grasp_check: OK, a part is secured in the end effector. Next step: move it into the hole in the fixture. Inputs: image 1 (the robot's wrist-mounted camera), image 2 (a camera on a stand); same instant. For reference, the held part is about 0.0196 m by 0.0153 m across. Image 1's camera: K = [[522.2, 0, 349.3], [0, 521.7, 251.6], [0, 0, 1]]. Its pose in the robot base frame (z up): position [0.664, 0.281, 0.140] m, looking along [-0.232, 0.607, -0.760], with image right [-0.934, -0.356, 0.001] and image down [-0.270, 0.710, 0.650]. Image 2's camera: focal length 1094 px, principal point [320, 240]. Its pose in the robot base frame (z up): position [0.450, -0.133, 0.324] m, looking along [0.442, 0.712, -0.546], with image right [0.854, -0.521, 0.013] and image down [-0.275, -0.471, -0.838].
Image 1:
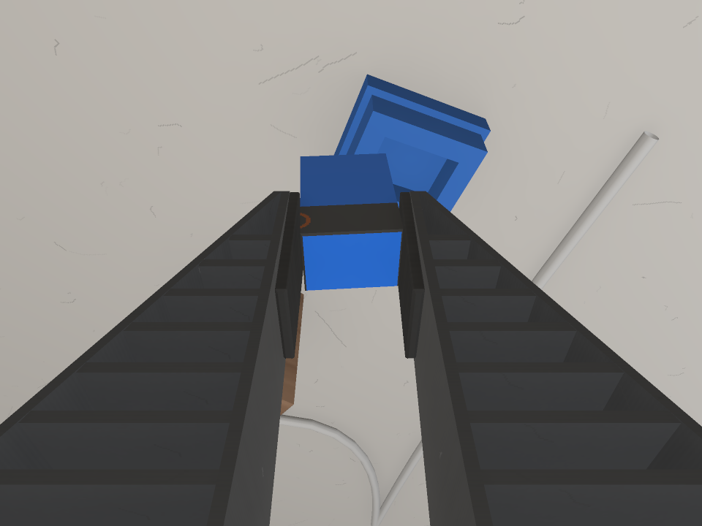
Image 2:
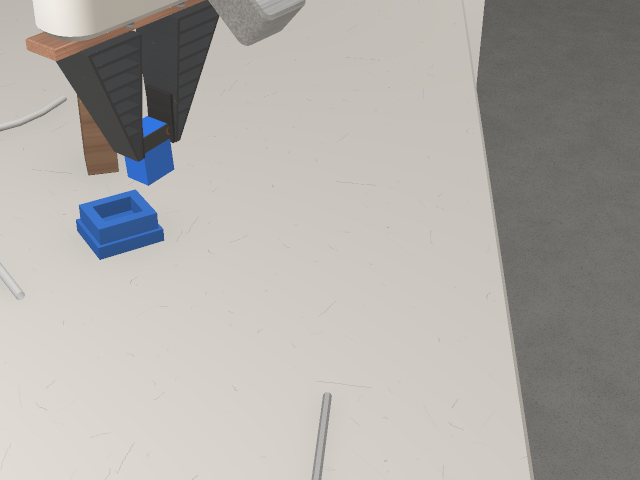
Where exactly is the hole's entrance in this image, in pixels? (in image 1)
[408, 176]
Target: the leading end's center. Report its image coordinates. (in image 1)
[343, 182]
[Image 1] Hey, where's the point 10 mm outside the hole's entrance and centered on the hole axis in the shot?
[411, 197]
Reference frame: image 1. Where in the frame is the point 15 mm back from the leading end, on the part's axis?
[347, 220]
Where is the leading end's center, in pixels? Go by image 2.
[151, 173]
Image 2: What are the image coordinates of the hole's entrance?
[117, 208]
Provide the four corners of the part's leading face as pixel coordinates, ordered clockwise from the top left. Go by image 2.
[128, 177], [154, 161], [174, 169], [148, 186]
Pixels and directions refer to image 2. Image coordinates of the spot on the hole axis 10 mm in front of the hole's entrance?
[116, 192]
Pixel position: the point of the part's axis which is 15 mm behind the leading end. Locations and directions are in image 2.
[147, 149]
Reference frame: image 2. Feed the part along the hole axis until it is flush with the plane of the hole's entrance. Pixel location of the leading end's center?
[153, 201]
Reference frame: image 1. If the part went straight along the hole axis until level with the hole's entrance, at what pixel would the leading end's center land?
[343, 146]
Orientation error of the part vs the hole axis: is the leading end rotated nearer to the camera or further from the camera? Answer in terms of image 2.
Further
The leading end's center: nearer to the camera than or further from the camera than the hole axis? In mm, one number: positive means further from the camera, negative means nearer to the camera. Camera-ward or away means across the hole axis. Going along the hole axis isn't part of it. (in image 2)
4.9
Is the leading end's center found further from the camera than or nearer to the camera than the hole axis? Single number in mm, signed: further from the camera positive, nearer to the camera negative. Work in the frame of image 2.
4.9
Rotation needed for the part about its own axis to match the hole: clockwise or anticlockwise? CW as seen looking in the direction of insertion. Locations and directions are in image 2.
Clockwise
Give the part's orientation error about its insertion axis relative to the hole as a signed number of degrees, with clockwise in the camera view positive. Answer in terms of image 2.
-21°
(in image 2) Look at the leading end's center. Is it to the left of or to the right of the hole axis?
Right
